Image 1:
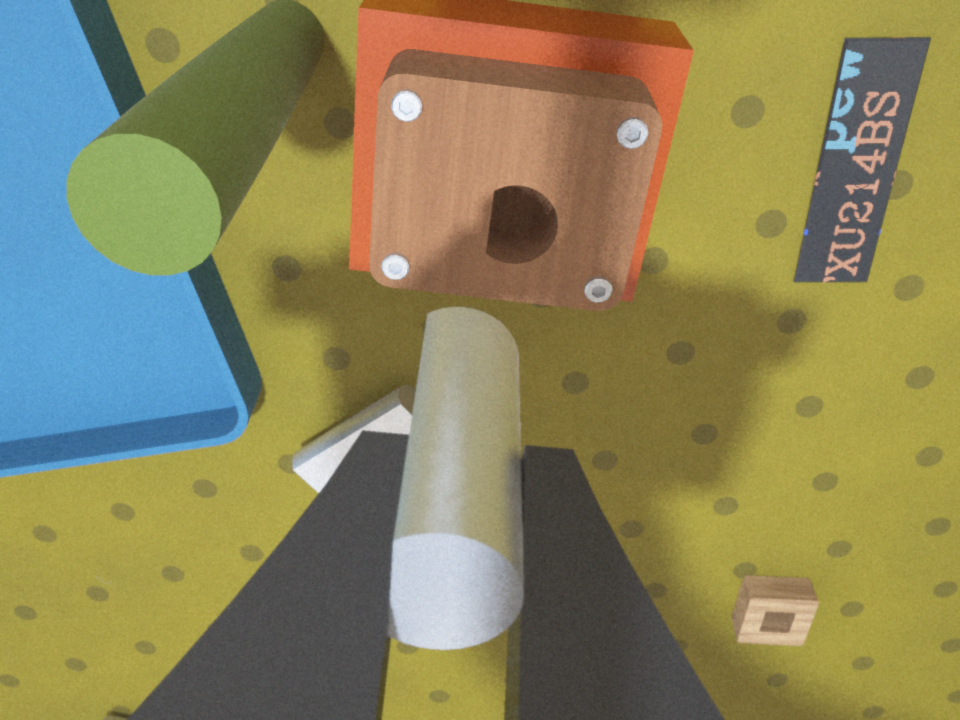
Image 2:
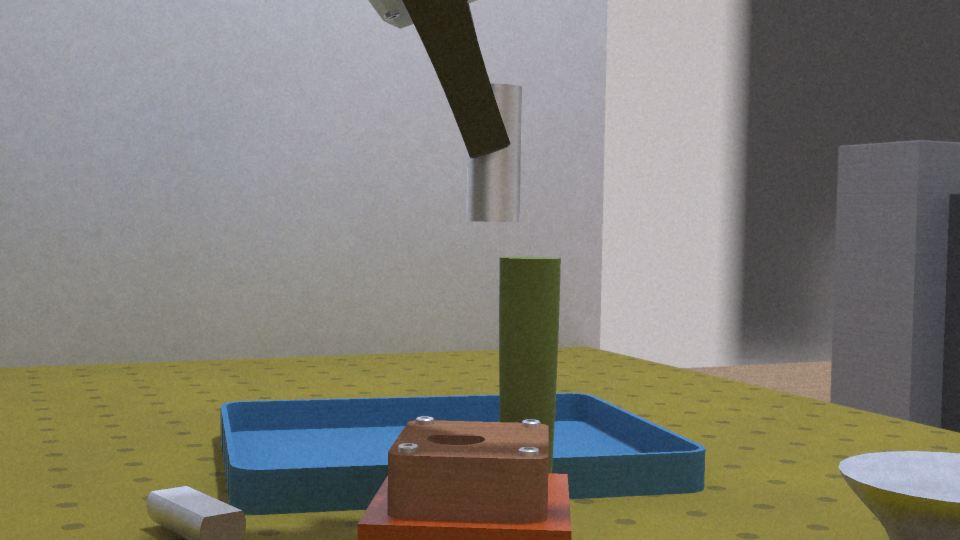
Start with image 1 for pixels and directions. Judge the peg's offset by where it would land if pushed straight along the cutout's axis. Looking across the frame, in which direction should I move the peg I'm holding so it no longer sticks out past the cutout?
To the right.
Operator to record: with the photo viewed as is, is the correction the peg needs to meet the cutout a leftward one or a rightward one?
Rightward
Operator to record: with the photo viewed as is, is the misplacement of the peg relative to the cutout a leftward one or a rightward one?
Leftward
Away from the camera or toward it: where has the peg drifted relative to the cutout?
Toward it
